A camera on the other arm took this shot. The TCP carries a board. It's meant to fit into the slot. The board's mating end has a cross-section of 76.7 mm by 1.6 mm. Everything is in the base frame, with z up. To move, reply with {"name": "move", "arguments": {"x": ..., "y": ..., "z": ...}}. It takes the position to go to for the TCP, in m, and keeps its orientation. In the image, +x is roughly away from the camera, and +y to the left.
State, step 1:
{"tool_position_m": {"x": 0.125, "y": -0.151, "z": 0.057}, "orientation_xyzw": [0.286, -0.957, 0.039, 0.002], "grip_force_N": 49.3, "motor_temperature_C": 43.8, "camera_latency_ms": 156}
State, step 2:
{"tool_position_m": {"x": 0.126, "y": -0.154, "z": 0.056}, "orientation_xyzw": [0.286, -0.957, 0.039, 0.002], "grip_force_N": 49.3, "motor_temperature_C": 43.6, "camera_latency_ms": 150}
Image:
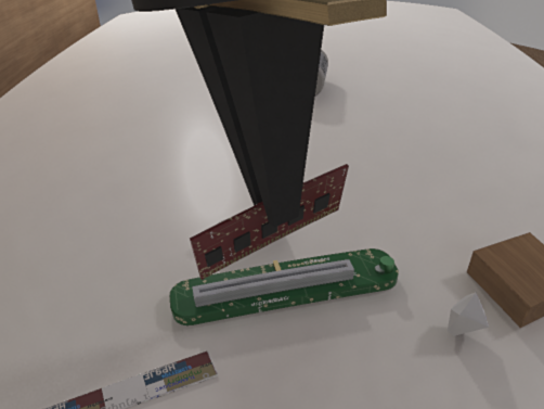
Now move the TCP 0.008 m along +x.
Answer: {"name": "move", "arguments": {"x": 0.134, "y": -0.154, "z": 0.056}}
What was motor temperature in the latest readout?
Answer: 43.6 C
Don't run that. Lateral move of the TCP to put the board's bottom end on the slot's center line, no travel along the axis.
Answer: {"name": "move", "arguments": {"x": 0.126, "y": -0.154, "z": 0.056}}
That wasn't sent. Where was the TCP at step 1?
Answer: {"x": 0.125, "y": -0.151, "z": 0.057}
